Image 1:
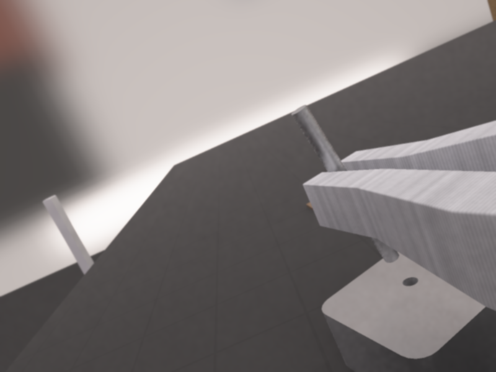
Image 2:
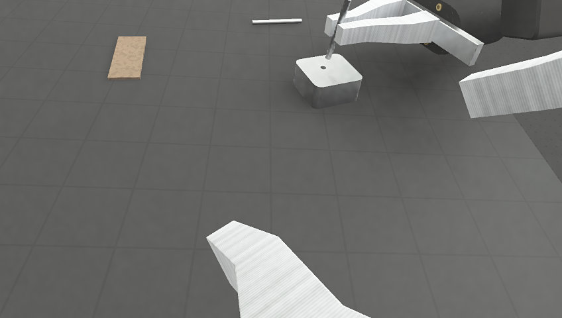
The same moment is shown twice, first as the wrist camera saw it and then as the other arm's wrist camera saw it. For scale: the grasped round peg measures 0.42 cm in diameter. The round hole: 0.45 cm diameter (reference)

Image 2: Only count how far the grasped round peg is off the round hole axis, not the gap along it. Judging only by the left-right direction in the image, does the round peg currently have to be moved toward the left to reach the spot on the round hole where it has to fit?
Yes
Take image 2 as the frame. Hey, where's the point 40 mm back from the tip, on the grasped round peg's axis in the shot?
[344, 11]
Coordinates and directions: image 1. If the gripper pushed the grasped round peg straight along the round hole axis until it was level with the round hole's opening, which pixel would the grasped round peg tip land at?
[403, 288]
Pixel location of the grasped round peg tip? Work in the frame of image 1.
[391, 257]
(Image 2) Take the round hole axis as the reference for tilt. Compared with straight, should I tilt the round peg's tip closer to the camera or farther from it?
Closer to the camera.
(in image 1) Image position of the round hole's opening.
[410, 281]
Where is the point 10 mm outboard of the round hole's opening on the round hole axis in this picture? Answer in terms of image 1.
[398, 251]
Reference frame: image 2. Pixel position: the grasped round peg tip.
[328, 57]
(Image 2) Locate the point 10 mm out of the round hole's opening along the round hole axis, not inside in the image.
[325, 55]
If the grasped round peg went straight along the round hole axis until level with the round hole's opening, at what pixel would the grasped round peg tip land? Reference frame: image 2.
[325, 69]
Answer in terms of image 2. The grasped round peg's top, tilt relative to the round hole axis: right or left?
Right
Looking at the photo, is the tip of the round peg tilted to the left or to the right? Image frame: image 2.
To the left.
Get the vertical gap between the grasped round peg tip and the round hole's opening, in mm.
10.2 mm
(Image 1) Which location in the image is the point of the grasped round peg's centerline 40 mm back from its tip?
[318, 141]
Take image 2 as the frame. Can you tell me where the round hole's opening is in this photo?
[323, 67]
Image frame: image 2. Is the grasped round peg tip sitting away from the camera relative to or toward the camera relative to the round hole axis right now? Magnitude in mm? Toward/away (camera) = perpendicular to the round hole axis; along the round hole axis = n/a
Toward, 2.5 mm
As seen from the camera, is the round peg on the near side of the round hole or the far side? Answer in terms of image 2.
near
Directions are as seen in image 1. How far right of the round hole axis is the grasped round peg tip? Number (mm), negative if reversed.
-2.3
